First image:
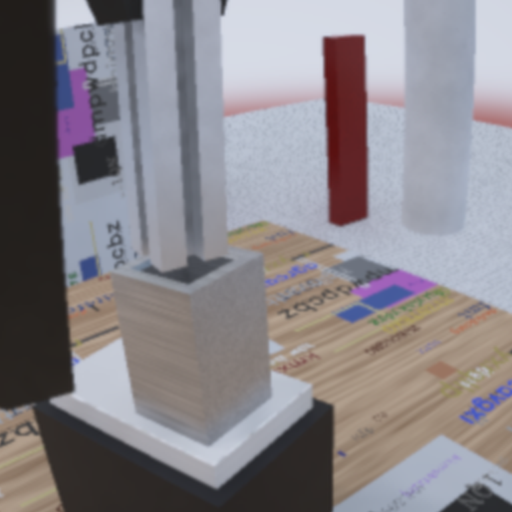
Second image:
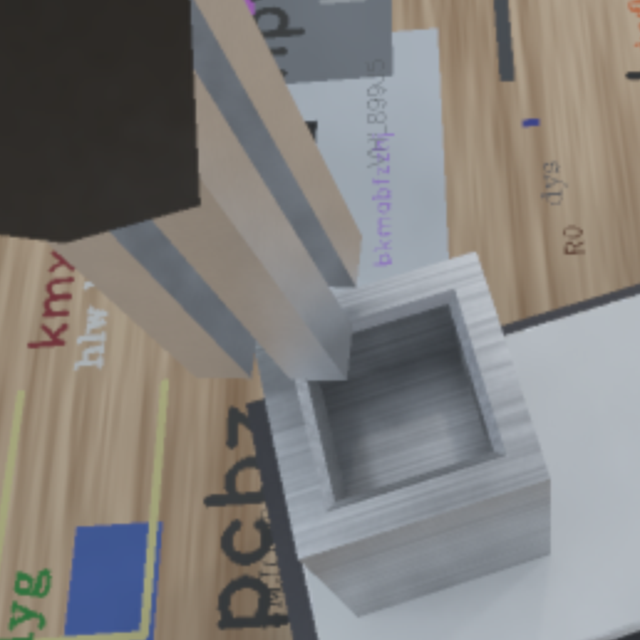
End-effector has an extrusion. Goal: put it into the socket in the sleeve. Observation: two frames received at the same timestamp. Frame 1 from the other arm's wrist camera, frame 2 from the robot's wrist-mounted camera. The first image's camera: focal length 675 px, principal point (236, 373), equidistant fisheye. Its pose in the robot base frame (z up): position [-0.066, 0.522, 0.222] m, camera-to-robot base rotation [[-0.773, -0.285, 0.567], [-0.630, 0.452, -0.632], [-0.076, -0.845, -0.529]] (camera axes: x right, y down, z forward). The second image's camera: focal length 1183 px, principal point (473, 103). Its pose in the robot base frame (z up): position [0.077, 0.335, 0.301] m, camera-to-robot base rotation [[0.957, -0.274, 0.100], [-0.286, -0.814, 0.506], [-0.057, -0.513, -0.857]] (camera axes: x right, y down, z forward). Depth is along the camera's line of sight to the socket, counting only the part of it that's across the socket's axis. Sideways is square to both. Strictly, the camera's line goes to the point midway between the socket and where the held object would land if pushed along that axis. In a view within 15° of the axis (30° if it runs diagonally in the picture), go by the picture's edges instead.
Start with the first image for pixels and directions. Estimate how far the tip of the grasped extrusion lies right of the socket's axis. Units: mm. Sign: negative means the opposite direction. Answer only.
-1.8
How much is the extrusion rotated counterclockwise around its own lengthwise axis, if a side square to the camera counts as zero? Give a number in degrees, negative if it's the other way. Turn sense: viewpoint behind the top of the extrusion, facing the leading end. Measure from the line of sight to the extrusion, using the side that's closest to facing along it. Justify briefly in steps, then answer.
Across its leading end, its midline runs from (146, 259) to (210, 243)
Square to the camera, that would run from (143, 253) to (214, 248)
So it's rolled about 25° counterclockwise
Answer: 25
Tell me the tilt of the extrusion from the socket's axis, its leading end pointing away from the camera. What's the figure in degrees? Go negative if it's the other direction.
2
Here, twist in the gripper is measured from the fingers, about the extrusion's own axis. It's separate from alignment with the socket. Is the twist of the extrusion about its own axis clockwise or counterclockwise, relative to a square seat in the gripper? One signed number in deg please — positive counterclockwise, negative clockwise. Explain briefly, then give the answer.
Across its leading end, its midline runs from (146, 259) to (210, 243)
Square in the fingers, that would run from (153, 263) to (202, 239)
So it's rolled about 20° clockwise
Answer: -20
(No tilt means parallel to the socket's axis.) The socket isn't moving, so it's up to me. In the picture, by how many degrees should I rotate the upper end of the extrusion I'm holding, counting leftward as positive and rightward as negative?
3°
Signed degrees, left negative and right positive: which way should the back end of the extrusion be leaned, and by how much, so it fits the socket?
-3°
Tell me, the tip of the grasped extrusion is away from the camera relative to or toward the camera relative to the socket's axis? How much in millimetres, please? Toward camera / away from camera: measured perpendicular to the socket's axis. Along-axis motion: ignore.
Toward, 16.8 mm
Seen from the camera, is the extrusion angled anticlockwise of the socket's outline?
No
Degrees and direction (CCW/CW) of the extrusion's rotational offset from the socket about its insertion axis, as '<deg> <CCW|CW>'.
20 CW
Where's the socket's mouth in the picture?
(186, 261)
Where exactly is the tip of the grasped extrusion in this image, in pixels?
(179, 251)
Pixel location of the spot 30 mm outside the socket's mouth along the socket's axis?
(175, 167)
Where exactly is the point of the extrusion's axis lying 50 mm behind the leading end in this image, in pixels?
(168, 72)
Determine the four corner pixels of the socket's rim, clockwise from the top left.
(136, 267), (184, 244), (236, 256), (188, 282)
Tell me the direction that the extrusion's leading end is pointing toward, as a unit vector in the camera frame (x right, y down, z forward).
[0.02, 0.83, 0.56]
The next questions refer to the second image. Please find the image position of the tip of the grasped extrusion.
(280, 305)
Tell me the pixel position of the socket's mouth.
(392, 395)
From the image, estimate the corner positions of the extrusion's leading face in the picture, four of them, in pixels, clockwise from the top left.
(220, 235), (362, 236), (346, 380), (195, 377)
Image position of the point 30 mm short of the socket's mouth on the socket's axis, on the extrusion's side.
(362, 316)
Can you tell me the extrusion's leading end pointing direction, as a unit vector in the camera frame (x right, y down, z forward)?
[0.11, 0.49, 0.87]
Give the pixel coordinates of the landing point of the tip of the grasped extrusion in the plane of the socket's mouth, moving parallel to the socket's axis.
(295, 332)
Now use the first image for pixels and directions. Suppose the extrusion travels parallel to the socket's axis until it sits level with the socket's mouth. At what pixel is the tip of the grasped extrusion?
(183, 284)
